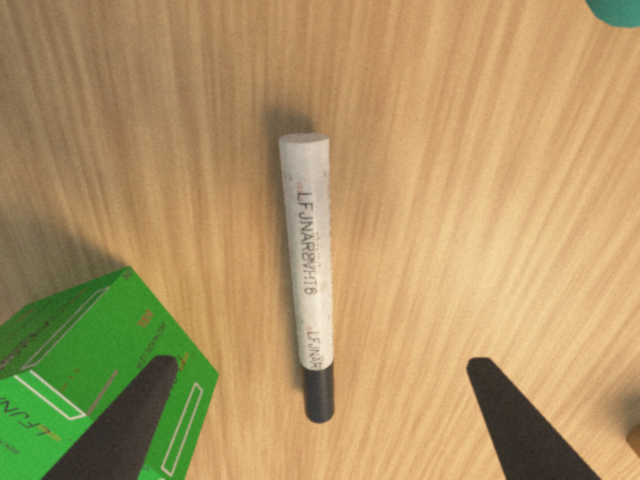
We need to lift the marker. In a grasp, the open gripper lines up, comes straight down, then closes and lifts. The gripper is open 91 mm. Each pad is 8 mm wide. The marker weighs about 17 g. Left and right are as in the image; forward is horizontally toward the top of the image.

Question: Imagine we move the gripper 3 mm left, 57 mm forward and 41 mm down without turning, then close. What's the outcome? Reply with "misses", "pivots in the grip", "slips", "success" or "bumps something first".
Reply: success

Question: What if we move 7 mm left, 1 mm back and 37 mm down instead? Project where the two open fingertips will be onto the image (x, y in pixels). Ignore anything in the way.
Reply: (197, 290) and (416, 291)

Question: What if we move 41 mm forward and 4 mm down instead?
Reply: (150, 241) and (495, 242)

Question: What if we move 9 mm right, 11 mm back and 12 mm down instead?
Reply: (220, 355) and (471, 357)

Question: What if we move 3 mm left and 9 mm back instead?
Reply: (175, 380) and (453, 382)

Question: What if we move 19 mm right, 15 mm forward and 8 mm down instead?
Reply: (238, 308) and (528, 309)

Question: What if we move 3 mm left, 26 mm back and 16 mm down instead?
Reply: (199, 374) and (428, 376)

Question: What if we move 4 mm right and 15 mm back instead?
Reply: (199, 392) and (470, 394)
